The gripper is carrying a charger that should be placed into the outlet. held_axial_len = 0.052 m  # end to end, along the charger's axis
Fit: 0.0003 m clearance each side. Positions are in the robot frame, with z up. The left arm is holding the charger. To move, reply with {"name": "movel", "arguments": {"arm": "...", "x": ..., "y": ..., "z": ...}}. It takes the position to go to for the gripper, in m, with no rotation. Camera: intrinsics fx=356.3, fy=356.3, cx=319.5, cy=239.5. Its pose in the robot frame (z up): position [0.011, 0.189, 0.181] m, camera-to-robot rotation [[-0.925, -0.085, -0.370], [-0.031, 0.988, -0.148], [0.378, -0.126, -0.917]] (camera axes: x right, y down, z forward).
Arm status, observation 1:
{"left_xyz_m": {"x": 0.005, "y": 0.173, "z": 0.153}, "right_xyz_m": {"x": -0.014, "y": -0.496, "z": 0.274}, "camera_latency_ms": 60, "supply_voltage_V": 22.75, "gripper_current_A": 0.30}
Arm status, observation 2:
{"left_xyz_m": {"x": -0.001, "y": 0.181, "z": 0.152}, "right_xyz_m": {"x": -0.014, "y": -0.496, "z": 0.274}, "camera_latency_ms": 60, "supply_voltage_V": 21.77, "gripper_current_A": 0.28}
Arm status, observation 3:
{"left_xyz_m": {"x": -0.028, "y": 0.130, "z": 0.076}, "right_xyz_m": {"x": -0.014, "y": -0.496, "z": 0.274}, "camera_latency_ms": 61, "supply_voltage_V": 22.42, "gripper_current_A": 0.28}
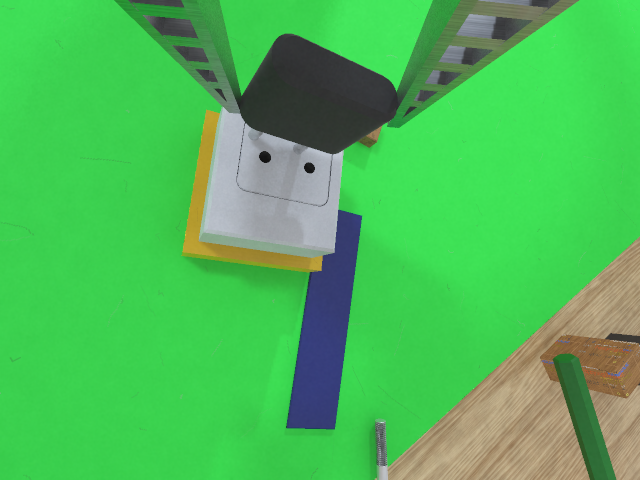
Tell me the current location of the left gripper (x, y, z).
{"x": -0.028, "y": 0.130, "z": 0.076}
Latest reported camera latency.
61 ms
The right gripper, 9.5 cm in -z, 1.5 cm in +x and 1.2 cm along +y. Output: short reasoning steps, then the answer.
Now at {"x": -0.014, "y": -0.496, "z": 0.274}
Move by {"x": 0.015, "y": 0.012, "z": -0.095}
x: -0.014 + 0.015 = 0.001
y: -0.496 + 0.012 = -0.484
z: 0.274 - 0.095 = 0.179
Final answer: {"name": "movel", "arguments": {"arm": "right", "x": 0.001, "y": -0.484, "z": 0.179}}
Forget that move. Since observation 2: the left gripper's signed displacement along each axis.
{"x": -0.027, "y": -0.051, "z": -0.076}
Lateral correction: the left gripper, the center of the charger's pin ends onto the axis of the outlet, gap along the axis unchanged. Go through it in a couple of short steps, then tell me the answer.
Now at {"x": -0.028, "y": 0.130, "z": 0.076}
Move by {"x": -0.006, "y": 0.007, "z": 0.000}
x: -0.028 - 0.006 = -0.034
y: 0.130 + 0.007 = 0.137
z: 0.076 + 0.000 = 0.076
Final answer: {"name": "movel", "arguments": {"arm": "left", "x": -0.034, "y": 0.137, "z": 0.076}}
